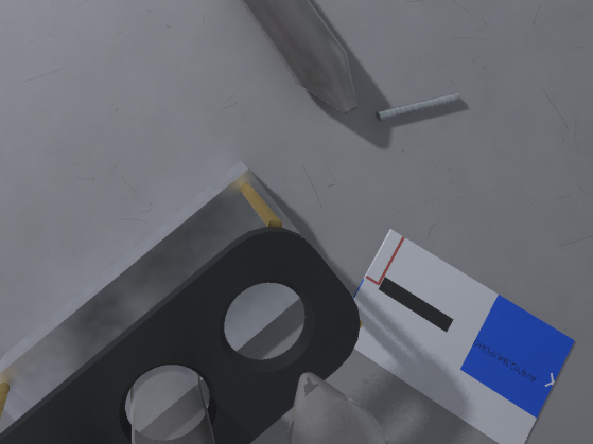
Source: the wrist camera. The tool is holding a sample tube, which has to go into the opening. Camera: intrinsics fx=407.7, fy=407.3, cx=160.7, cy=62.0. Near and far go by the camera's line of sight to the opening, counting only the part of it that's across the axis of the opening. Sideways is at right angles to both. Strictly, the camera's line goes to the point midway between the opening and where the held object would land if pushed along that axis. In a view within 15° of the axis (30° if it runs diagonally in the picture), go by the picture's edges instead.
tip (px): (309, 382)
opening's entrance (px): (267, 326)
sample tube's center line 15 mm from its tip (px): (325, 422)
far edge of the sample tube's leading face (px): (313, 392)
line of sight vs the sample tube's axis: 37 degrees
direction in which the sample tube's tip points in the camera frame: [0.05, 0.04, 1.00]
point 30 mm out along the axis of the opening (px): (307, 406)
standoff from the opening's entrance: 13 mm
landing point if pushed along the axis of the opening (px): (292, 351)
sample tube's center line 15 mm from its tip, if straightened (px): (333, 428)
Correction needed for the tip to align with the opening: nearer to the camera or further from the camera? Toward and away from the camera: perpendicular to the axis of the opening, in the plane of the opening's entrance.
nearer
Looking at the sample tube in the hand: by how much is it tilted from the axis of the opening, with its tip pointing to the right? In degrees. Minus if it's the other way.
5
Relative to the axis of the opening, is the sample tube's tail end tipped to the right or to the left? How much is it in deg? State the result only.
5 degrees left
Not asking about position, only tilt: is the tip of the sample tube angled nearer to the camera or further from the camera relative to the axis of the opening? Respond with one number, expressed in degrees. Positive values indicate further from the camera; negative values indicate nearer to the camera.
10
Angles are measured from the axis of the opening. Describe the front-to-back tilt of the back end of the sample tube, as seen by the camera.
Leaning toward the camera
